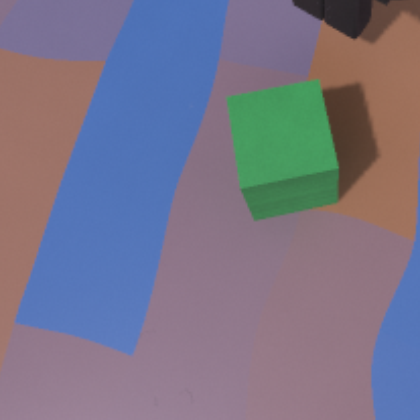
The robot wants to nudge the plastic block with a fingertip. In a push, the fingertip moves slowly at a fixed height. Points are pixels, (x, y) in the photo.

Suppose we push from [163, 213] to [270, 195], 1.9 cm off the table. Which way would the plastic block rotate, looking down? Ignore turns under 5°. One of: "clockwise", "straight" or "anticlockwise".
anticlockwise

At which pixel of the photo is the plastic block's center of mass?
[285, 153]

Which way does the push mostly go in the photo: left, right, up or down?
right
